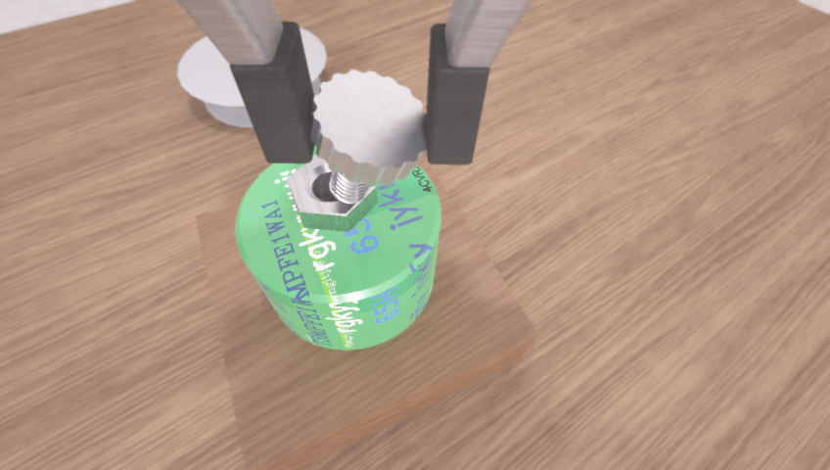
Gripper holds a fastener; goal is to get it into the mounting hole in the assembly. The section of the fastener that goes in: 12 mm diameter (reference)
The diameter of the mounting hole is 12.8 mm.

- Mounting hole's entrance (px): (330, 181)
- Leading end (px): (348, 187)
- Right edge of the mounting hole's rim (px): (350, 178)
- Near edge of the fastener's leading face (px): (350, 204)
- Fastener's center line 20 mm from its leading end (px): (363, 148)
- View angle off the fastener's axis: 33 deg
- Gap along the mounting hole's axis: 4 mm
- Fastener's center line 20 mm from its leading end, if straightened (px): (339, 137)
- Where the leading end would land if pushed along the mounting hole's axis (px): (349, 195)
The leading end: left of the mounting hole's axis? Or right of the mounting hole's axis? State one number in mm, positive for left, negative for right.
-5
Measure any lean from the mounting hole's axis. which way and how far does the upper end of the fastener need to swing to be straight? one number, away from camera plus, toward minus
+13°
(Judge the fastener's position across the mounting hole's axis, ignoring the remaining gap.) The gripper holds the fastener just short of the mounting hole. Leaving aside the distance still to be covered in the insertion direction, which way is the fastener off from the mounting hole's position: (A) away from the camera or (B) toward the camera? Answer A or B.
B
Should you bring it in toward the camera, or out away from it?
Out away from it
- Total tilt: 20 deg
